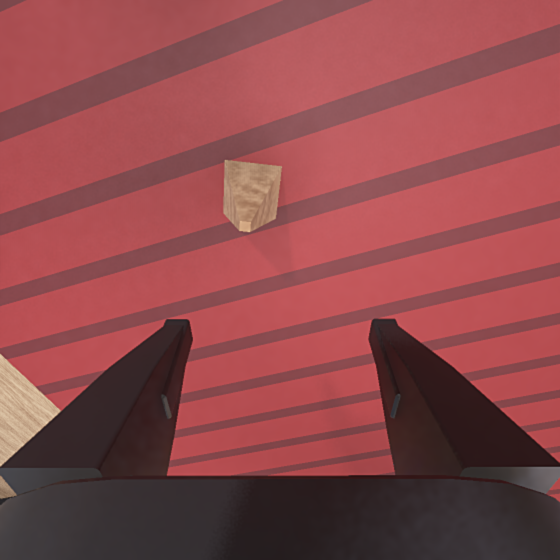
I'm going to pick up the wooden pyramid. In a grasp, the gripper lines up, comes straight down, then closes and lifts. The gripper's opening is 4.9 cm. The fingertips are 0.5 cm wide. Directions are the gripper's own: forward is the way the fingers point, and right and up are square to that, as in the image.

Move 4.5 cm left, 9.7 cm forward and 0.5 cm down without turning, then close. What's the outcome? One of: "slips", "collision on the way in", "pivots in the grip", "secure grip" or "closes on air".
collision on the way in

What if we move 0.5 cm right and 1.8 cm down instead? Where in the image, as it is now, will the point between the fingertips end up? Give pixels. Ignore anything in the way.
(297, 373)

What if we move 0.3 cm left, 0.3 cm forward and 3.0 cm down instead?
(271, 392)

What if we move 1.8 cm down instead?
(280, 373)

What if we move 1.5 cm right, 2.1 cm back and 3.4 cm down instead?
(332, 469)
